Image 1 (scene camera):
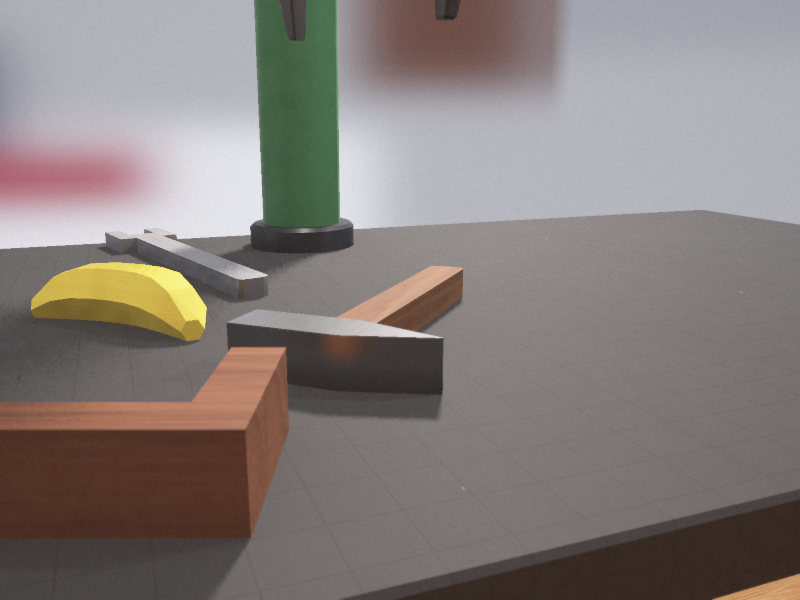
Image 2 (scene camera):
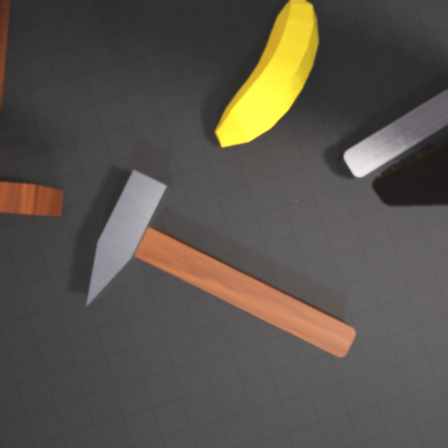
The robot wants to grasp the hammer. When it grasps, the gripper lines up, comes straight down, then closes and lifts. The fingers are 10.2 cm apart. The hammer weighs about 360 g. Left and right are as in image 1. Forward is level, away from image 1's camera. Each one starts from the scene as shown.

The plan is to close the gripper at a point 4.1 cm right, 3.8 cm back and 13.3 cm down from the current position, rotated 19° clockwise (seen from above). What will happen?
A finger hits the hammer on the way in.

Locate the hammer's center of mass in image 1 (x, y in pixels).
(328, 345)

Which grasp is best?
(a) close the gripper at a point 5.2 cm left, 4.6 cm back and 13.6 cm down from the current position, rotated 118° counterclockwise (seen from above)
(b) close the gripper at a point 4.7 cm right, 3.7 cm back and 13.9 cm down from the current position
(a)

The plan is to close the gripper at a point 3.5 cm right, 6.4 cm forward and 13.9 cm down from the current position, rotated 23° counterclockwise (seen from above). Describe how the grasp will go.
It swings in the fingers, since they grip too far from its center of mass.
